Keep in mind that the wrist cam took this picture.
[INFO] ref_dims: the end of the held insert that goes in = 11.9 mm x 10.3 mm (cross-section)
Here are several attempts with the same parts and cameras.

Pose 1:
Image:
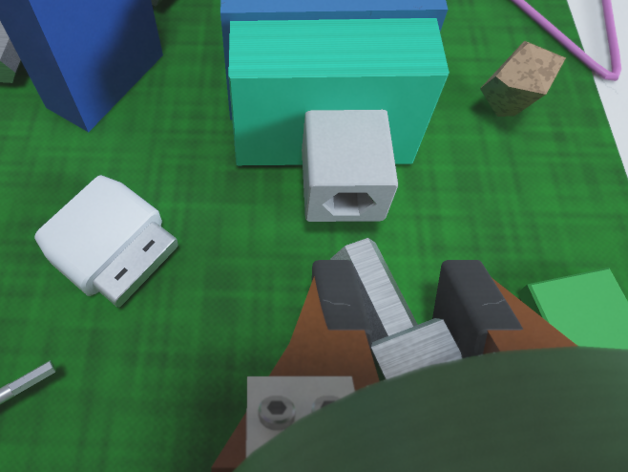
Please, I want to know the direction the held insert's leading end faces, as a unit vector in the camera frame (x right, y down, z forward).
[-0.35, -0.82, 0.46]

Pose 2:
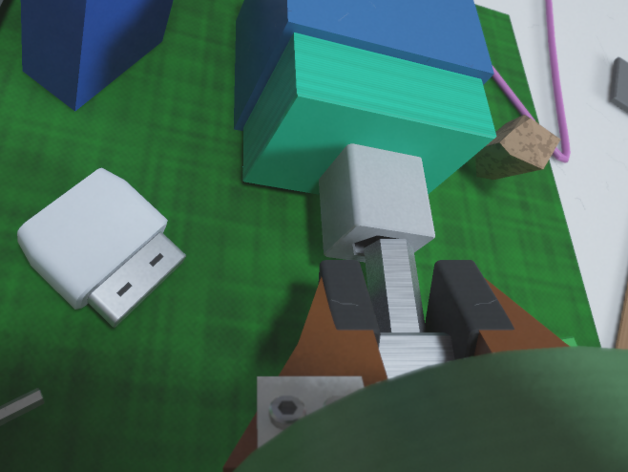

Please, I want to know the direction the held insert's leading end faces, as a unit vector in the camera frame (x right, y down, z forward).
[0.00, -0.86, 0.51]

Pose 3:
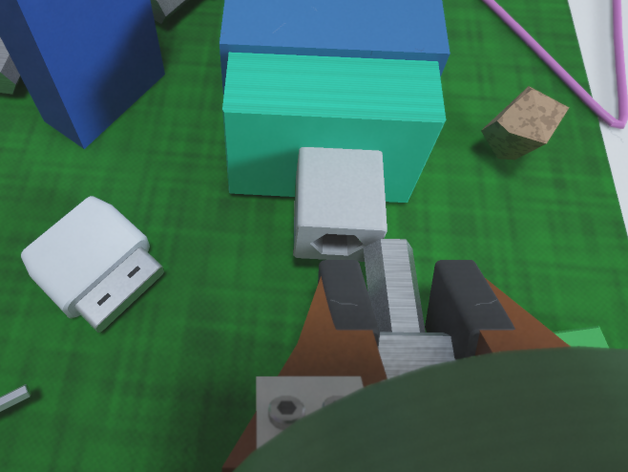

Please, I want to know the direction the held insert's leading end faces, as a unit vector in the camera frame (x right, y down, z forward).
[0.00, -0.86, 0.51]

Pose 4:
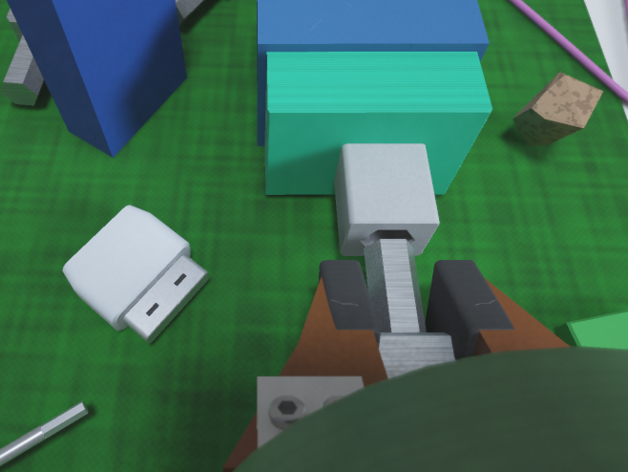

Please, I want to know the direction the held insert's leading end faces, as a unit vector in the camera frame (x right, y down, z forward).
[0.00, -0.86, 0.51]

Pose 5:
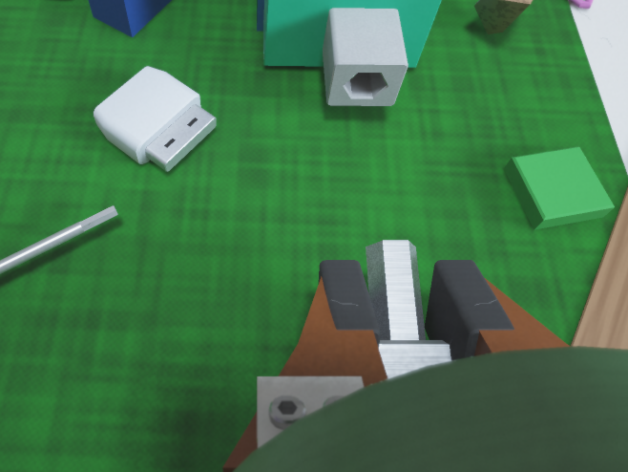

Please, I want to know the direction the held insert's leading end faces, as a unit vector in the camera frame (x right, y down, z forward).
[0.01, -0.92, 0.38]

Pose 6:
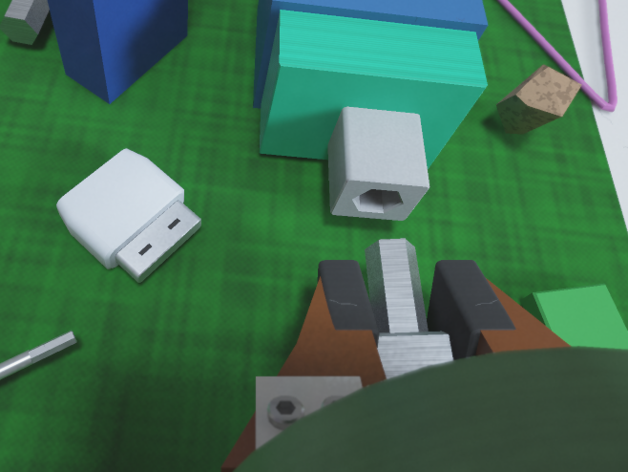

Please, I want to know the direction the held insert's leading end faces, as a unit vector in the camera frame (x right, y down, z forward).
[0.00, -0.86, 0.51]

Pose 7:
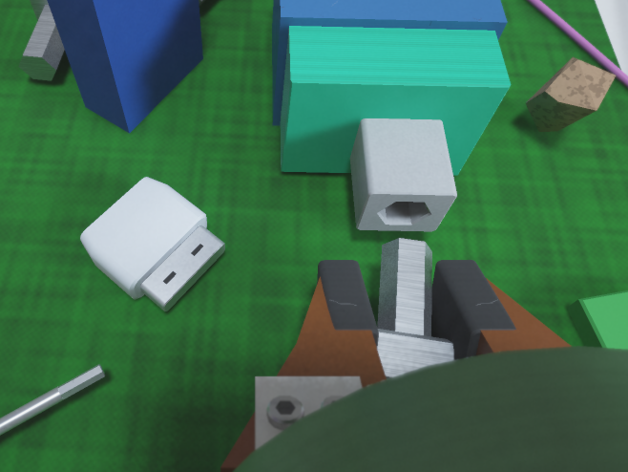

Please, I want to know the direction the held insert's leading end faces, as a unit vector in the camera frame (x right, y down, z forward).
[0.16, -0.87, 0.47]

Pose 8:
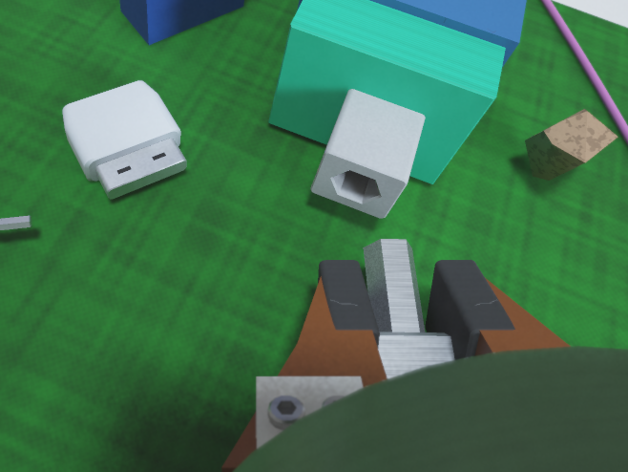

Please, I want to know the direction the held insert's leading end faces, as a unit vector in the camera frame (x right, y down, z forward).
[0.00, -0.86, 0.51]
